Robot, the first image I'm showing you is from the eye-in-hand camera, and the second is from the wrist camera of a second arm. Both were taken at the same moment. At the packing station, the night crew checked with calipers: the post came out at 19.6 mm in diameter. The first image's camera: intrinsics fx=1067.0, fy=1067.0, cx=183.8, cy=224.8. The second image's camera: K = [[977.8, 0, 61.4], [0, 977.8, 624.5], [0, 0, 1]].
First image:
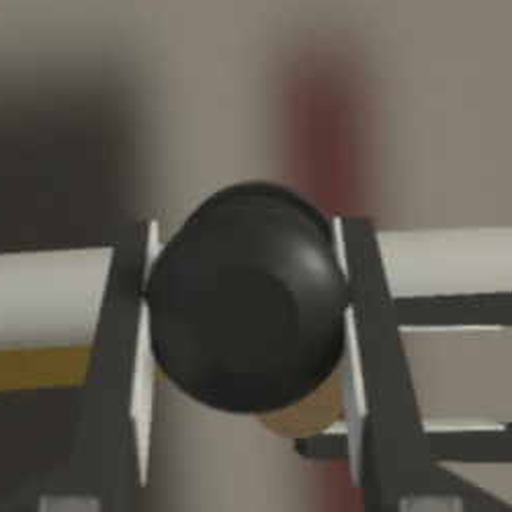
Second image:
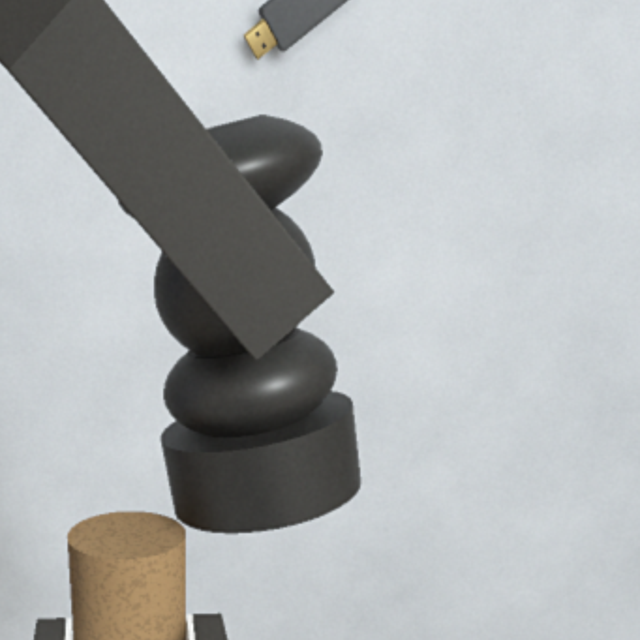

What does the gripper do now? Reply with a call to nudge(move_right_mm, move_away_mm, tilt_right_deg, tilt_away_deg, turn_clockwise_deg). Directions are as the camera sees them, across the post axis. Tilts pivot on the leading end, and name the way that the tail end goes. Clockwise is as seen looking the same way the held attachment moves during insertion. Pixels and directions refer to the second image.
nudge(-22.9, -8.7, 10, -2, 0)
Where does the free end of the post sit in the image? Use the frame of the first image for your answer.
(296, 386)
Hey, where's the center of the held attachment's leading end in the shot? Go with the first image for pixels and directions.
(258, 261)
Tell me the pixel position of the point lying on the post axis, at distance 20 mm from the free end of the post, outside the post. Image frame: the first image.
(302, 395)
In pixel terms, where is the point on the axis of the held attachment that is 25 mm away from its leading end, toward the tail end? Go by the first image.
(253, 282)
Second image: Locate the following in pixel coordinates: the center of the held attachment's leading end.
(265, 496)
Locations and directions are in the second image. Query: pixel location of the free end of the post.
(126, 534)
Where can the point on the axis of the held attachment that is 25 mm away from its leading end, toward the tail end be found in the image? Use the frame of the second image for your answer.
(243, 348)
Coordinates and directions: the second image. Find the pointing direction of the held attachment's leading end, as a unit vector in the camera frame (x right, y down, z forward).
[0.23, 0.88, 0.42]
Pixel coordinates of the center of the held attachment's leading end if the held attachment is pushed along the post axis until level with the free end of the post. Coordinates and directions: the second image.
(265, 512)
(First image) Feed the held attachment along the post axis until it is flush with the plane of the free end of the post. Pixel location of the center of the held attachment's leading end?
(258, 262)
